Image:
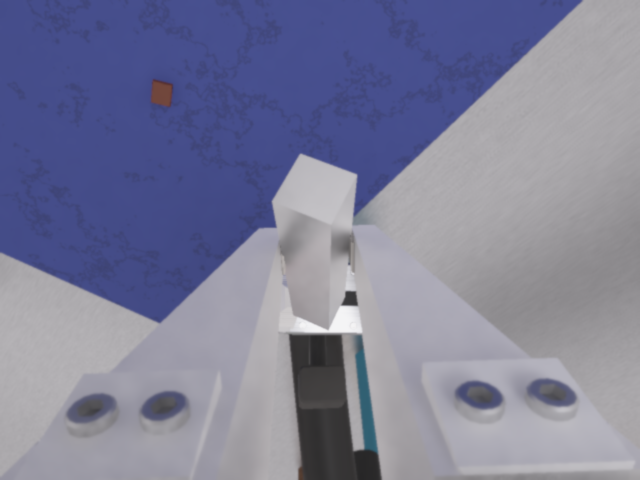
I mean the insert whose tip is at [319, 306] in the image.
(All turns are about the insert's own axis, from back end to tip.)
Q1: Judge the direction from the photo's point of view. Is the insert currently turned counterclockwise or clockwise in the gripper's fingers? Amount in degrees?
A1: 27° clockwise

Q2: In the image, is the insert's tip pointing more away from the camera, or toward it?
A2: away

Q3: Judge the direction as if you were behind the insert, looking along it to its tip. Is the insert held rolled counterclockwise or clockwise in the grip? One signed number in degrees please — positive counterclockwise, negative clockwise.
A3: -27

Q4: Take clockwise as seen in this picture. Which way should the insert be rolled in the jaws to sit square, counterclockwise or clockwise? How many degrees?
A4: 27° counterclockwise
